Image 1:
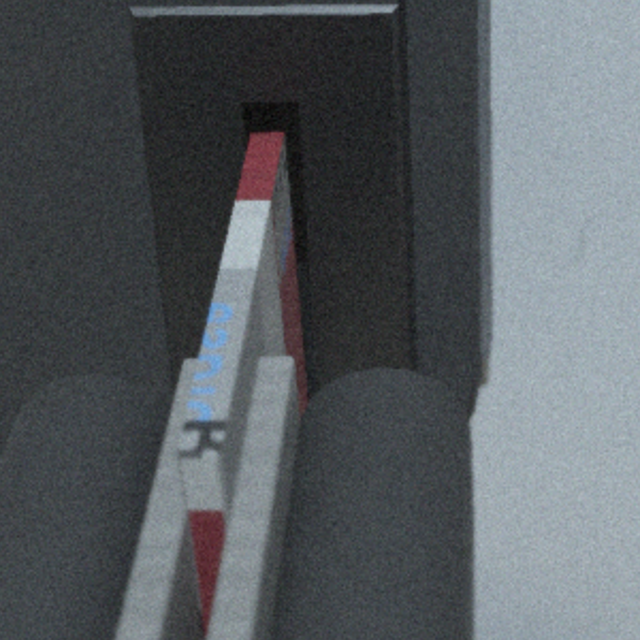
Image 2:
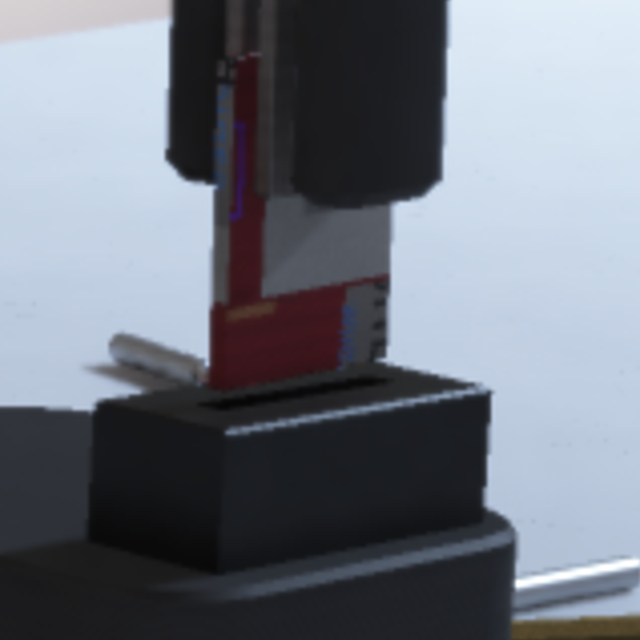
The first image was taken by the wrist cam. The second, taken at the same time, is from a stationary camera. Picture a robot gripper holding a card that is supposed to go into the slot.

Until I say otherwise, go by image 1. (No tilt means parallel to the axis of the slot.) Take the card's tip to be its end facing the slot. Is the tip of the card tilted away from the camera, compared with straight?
No
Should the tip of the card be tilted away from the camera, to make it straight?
Yes
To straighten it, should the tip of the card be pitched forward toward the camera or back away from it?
The tip should be pitched back away from the camera.
